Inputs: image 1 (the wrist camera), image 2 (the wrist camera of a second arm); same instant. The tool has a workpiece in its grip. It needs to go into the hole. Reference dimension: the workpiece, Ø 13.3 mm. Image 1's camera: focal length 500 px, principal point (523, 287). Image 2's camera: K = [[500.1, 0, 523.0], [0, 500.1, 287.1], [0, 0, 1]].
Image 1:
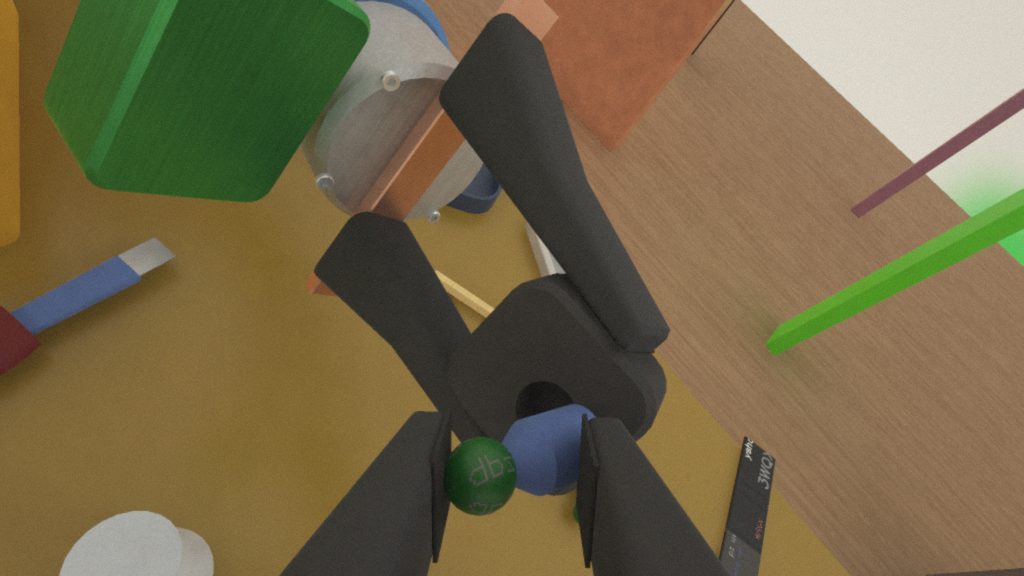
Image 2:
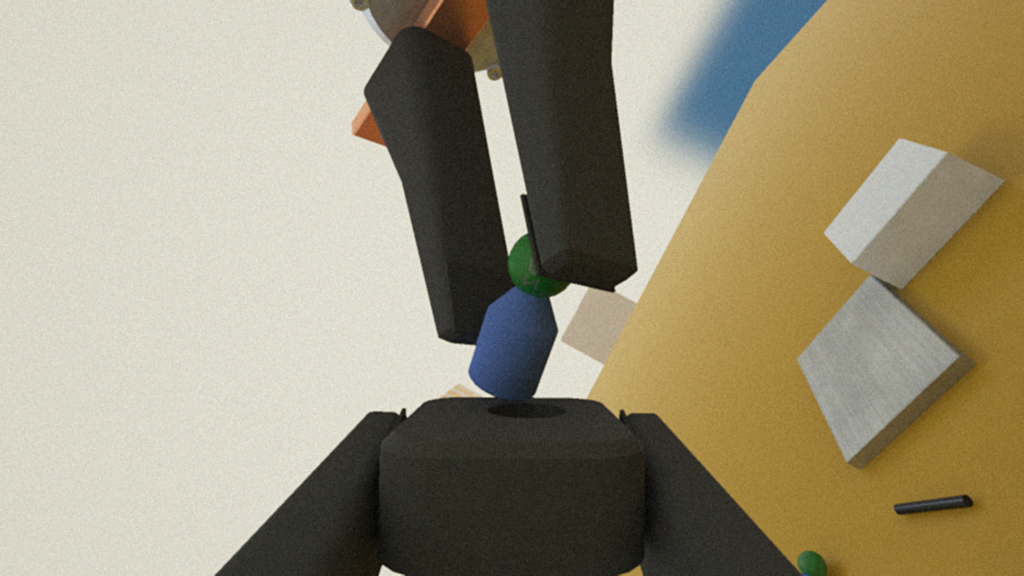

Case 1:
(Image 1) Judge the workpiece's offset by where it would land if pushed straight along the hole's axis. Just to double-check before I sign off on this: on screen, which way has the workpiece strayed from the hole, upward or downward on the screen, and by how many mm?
Downward, 2.3 mm

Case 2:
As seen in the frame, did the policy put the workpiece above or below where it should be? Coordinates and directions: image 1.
Below

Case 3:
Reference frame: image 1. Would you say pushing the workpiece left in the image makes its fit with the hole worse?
No

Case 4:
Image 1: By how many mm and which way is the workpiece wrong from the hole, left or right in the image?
8.8 mm right

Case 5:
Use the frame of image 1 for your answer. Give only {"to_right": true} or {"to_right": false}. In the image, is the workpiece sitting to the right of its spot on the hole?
{"to_right": true}

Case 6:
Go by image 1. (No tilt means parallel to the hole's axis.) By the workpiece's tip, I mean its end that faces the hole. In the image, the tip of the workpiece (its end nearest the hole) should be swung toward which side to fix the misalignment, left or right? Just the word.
left

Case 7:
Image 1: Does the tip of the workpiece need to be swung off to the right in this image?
No.

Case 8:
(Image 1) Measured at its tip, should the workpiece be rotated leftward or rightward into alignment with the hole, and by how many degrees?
Leftward, 27°
